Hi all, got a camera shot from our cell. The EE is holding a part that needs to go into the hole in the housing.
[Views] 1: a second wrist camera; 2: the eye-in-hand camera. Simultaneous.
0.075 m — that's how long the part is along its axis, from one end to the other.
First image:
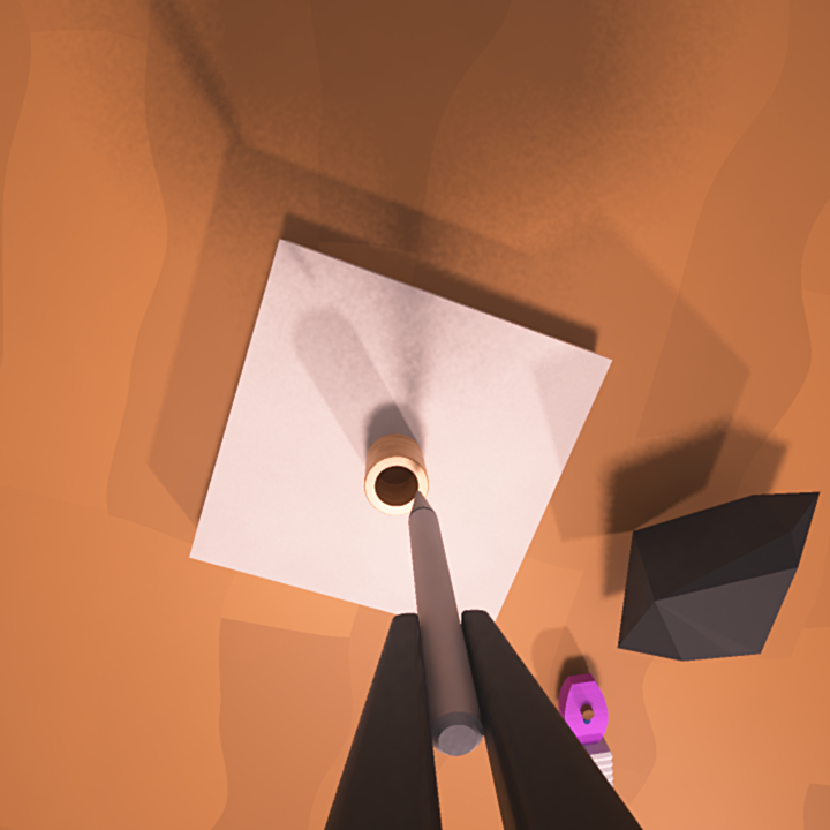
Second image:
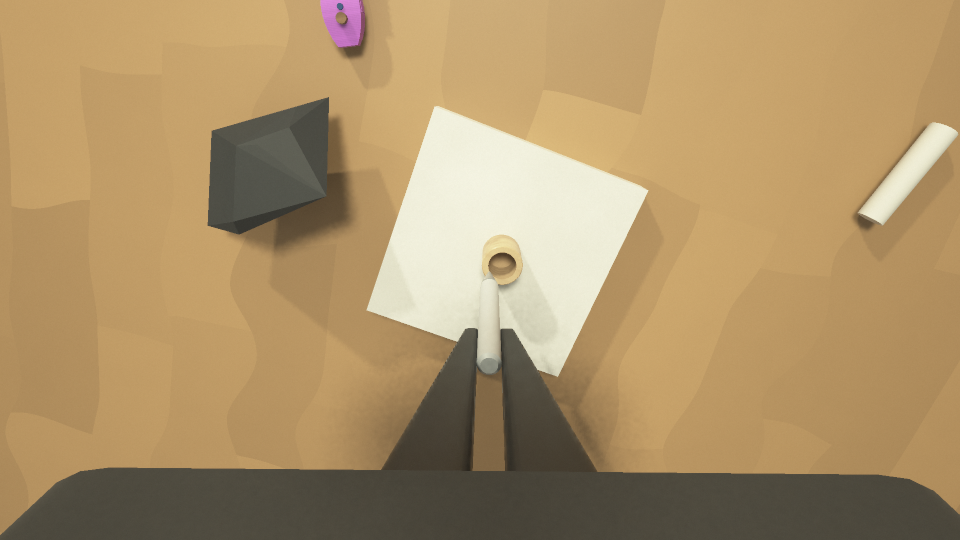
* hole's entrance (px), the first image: [396, 486]
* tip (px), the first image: [418, 492]
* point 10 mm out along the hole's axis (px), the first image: [397, 502]
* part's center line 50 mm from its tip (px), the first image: [438, 615]
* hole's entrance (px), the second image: [502, 265]
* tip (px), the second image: [489, 273]
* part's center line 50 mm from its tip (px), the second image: [489, 325]
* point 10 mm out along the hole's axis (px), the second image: [502, 273]
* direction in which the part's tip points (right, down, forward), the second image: [0.02, -0.32, 0.95]
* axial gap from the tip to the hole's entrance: 6.7 mm
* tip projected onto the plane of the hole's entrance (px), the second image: [489, 267]
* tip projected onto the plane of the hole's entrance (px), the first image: [417, 482]
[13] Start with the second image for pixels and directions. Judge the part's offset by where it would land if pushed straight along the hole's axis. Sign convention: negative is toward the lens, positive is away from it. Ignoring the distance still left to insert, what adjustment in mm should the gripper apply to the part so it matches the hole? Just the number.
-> -0.6
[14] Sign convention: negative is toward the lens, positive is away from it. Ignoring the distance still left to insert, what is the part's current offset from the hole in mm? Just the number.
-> 0.6
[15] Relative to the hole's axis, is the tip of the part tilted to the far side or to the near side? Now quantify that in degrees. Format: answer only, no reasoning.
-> 0°
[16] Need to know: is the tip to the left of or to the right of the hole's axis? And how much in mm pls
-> left, 5.4 mm
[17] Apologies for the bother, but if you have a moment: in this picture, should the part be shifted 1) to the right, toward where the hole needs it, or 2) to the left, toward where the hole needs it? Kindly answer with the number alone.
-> 1
